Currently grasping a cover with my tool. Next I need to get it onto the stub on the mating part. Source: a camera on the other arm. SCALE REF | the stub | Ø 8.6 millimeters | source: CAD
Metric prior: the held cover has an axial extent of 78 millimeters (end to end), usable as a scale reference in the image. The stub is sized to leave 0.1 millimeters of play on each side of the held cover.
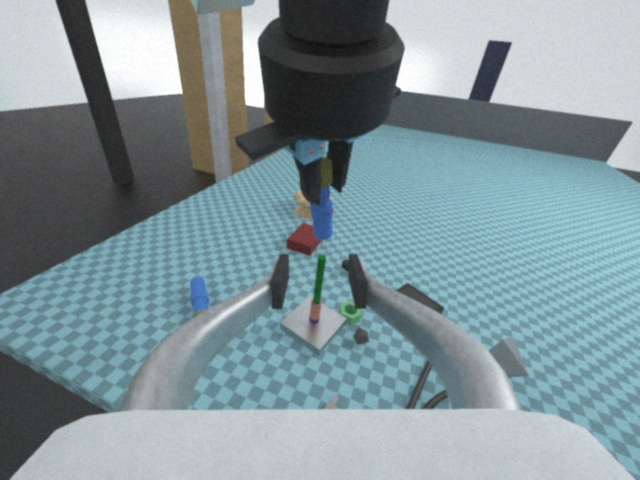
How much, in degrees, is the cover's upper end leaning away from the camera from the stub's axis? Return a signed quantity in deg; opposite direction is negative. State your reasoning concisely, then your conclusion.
Leading end at [323, 233]
30 mm back along its center line: [321, 210]
If it were straight, that would be at [326, 206]
The difference has a component of 3.6 px closer to the camera
At about 0.5 px/mm, that's 3.6 / 0.5 = 7.2 mm
Its upper end leans asin(7.2 / 30) = 14° that way, so its leading end points farther from the camera
Answer: -14
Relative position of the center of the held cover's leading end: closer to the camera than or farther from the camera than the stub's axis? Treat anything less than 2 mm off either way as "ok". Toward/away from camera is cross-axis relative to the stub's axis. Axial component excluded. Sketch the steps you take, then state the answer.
Leading end at [323, 233], stub at [322, 256]
Gap along the axis ≈ 25.6 mm
Pushed straight on, it lands at [320, 254]
Its miss has a component of 2.1 px farther from the camera
Scale that way ≈ 0.58 px/mm
Offset = 2.1 / 0.58 = 3.6 mm
Answer: farther
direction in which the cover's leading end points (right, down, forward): [0.07, 0.69, 0.72]
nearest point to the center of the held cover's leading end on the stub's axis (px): [324, 235]
